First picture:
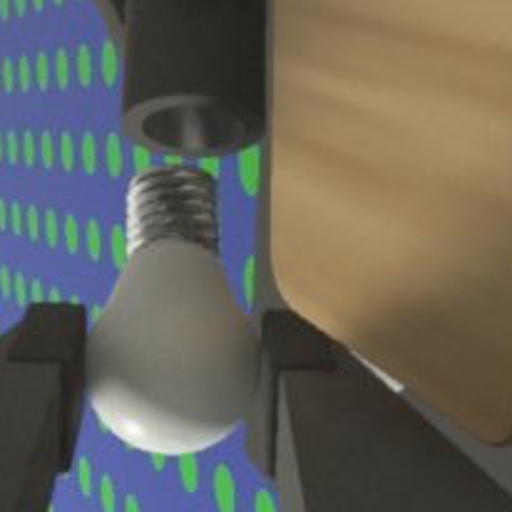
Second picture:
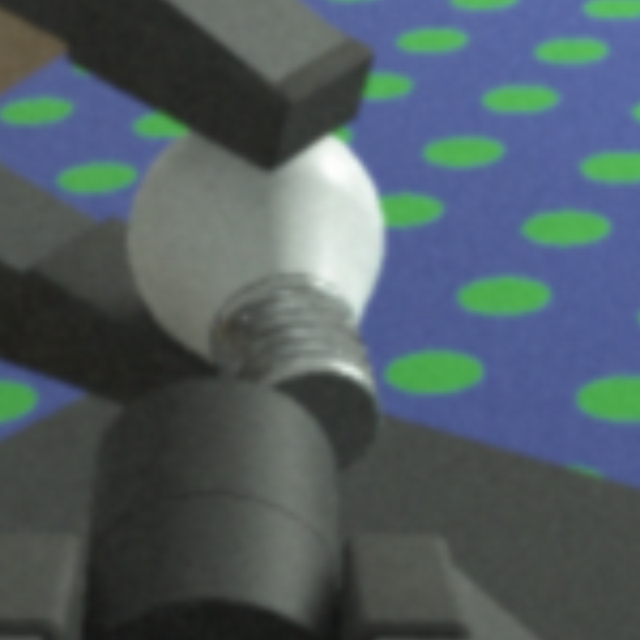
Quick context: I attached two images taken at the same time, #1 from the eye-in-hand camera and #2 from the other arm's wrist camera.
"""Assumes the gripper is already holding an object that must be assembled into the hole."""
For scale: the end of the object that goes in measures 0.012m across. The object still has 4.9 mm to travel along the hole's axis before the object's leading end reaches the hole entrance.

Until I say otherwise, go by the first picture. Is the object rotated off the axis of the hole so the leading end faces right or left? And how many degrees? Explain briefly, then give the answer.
Leading end at (174, 185)
30 mm back along its center line: (172, 398)
If it were straight, that would be at (166, 412)
The difference has a component of 5.3 px right
At about 8.38 px/mm, that's 5.3 / 8.38 = 0.6 mm
Its back end leans asin(0.6 / 30) = 1° that way, so its leading end points left
=> left, 1 degree
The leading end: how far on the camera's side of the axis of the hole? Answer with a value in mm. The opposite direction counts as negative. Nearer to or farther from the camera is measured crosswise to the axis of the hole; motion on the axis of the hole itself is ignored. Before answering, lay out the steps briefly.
The first picture: leading end at (174, 185), hole at (192, 128)
The second picture: leading end at (309, 426), hole at (214, 474)
Let g be the gap along the axis, d the offset away from the first picture's camera, and s the offset to the right in the first picture
s ≈ -2.0 mm
In the first picture it looks 7.5 mm out along the axis: 0.9 g + 0.43 d = 7.5
In the second picture it looks 7.3 mm across the axis (right is positive): 0.98 d - 0.18 s = 7.3
Solving: g = 4.9 mm, d = 7.1 mm
=> -7.1
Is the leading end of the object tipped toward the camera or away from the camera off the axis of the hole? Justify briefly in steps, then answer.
If it were straight, the object would be seen about 66° from end-on
It's seen about 57° from end-on
Its back end leans 66 - 57 = 9° toward the camera, so its leading end points away from the camera
=> away
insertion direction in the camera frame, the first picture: [0.03, -0.92, 0.39]
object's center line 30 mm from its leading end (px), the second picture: (246, 208)
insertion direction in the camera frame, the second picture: [-0.02, 0.61, -0.79]
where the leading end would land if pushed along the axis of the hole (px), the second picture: (310, 468)
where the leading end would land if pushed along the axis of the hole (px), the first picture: (175, 151)
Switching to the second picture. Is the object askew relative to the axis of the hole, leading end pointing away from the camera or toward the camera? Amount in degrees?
away, 1 degree
